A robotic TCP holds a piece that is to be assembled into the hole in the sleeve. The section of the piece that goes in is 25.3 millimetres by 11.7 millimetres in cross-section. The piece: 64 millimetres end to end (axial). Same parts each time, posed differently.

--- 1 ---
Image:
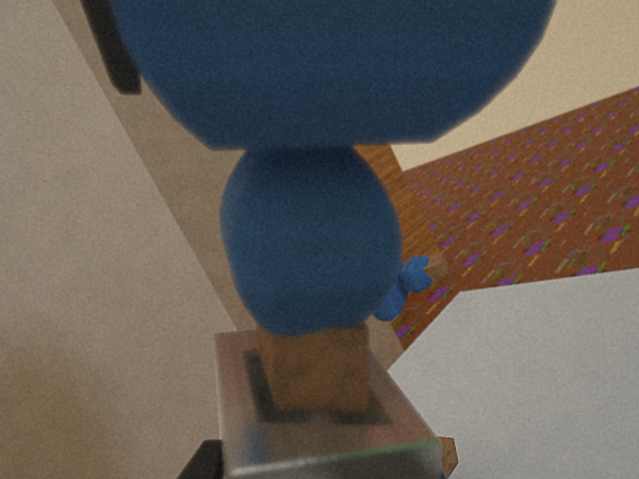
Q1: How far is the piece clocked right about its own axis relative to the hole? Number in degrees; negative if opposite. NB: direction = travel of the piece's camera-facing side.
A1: 0

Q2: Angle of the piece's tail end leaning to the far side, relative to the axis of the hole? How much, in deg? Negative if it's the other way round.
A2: 0

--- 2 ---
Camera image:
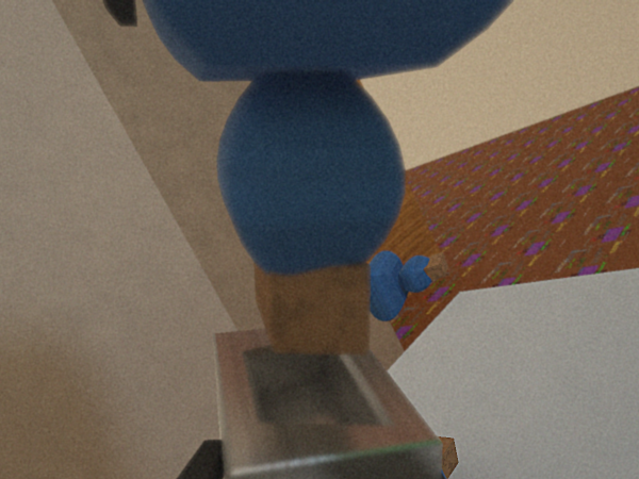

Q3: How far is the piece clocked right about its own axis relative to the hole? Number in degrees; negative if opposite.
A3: 0

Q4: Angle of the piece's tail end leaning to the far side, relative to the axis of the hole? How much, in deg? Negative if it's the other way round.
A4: 0

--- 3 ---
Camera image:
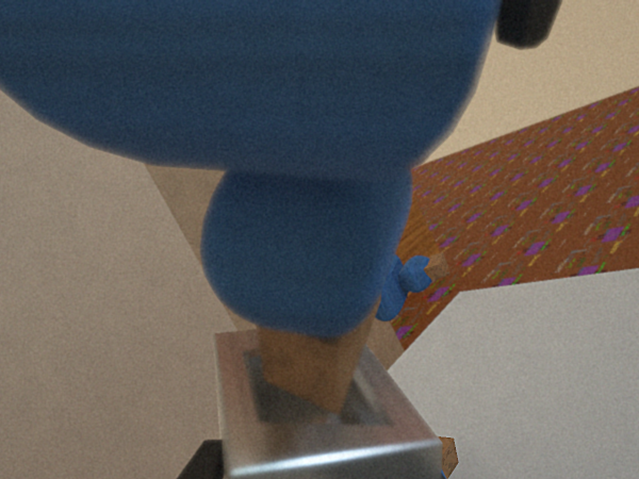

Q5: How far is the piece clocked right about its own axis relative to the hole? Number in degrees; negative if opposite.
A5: -31

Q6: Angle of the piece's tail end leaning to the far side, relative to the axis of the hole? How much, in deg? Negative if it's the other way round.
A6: -16

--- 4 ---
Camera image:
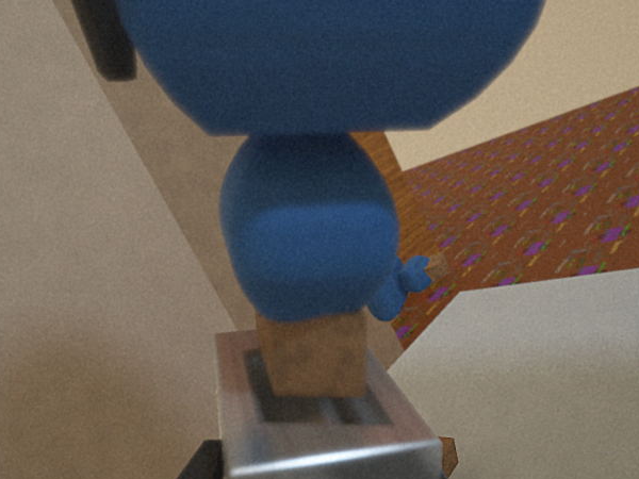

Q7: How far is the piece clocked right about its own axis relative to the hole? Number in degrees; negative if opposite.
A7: 0

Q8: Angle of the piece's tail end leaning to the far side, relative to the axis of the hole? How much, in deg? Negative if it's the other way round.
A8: 0

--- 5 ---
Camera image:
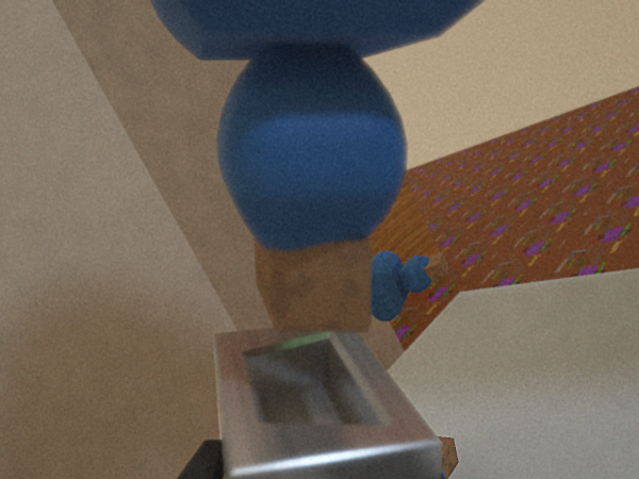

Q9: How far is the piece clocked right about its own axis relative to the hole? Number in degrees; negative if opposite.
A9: 0

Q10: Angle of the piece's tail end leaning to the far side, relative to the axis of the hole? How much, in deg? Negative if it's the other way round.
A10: 0

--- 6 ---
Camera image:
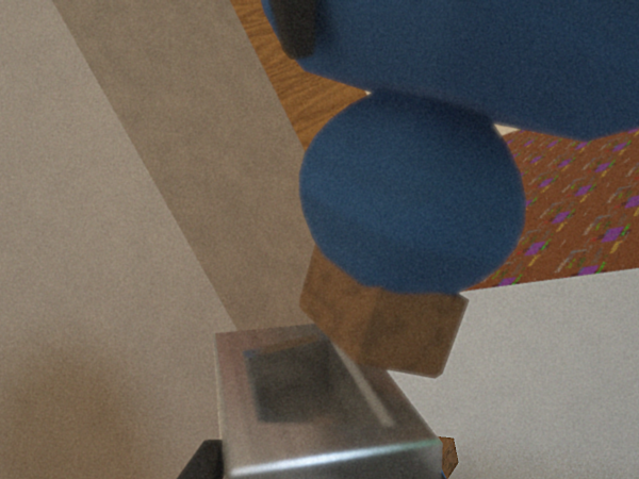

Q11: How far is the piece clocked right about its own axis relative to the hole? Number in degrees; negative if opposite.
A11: 14

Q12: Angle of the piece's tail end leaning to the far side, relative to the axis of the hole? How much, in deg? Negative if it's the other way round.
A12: 1

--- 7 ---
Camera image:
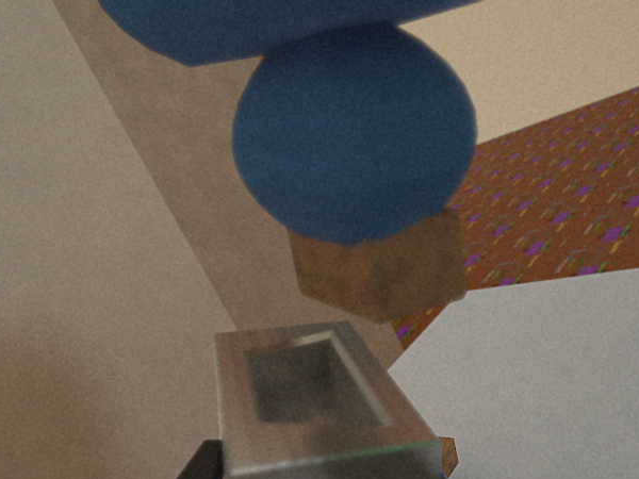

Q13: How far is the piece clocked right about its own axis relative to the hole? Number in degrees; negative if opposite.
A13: 21

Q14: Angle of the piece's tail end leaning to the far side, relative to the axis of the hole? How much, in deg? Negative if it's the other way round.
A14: -2

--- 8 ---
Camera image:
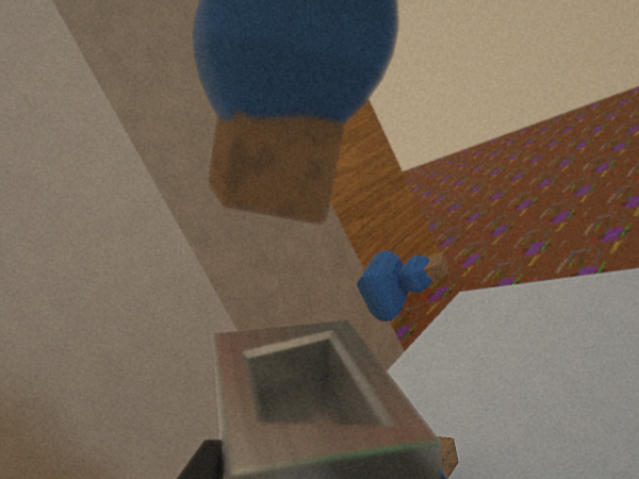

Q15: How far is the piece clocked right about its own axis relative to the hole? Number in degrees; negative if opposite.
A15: 3

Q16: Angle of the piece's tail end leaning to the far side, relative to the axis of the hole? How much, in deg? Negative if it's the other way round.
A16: 2
